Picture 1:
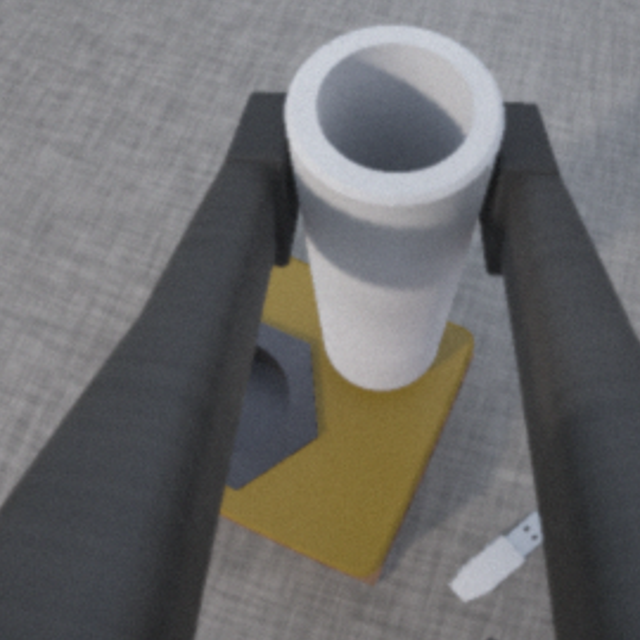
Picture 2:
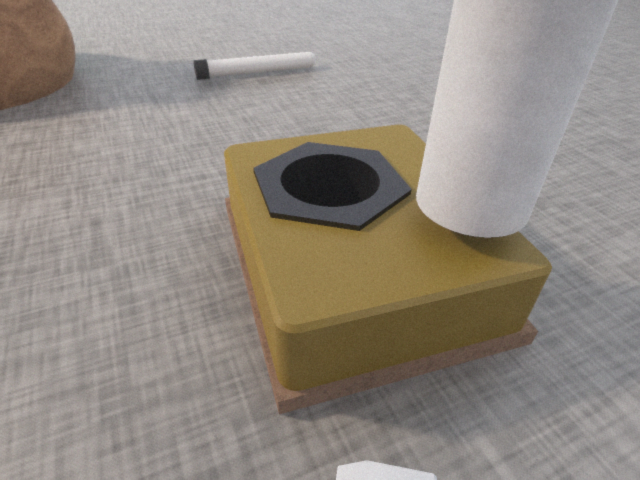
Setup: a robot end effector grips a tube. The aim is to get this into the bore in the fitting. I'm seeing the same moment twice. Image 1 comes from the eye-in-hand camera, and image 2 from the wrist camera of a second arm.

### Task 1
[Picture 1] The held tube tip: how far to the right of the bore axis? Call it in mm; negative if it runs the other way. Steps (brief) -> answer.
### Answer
Bottom at (381, 334), bore at (230, 395)
Gap along the axis ≈ 4.7 mm
Pushed straight in, it lands at (381, 339)
Its miss has a component of 161.3 px right
Scale that way ≈ 3.71 px/mm
Offset = 161.3 / 3.71 = 43.5 mm
Answer: 43.5

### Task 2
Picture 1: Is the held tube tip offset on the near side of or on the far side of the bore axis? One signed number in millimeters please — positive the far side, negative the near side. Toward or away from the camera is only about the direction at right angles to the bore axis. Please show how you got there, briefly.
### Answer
Picture 1: bottom at (381, 334), bore at (230, 395)
Picture 2: bottom at (471, 202), bore at (330, 178)
Let g be the gap along the axis, d the offset away from picture 1's camera, and s the offset to the right in picture 1
s ≈ 43.5 mm
In picture 1 it looks -12.0 mm out along the axis: 0.28 g + 0.88 d - 0.37 s = -12.0
In picture 2 it looks -5.2 mm out along the axis: 0.85 g + 0.46 d - 0.25 s = -5.2
Solving: g = 5.0 mm, d = 3.1 mm
Answer: 3.1

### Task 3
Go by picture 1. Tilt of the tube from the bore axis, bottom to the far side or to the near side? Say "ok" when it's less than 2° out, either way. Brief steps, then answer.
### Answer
Bottom at (381, 334)
50 mm back along its center line: (386, 261)
If it were straight, that would be at (386, 261)
The difference has a component of 0.0 px to the far side
At about 4.54 px/mm, that's 0.0 / 4.54 = 0.0 mm
Its top leans asin(0.0 / 50) = 0° that way
Answer: ok
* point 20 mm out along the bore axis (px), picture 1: (216, 377)
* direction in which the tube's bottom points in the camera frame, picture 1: [-0.02, 0.54, 0.84]
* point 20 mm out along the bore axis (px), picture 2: (332, 119)
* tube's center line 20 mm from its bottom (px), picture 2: (490, 137)
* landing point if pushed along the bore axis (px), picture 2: (467, 216)
